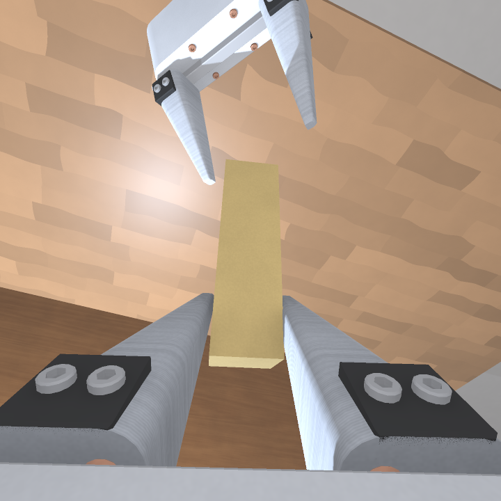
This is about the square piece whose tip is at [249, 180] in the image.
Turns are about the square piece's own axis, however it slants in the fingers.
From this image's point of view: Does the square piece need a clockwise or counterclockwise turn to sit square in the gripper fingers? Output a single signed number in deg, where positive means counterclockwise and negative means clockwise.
5.4

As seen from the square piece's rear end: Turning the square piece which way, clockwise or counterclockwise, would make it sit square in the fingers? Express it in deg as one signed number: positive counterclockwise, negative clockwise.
5.4

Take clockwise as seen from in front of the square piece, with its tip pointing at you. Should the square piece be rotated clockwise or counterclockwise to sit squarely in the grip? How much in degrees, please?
clockwise, 5.4°
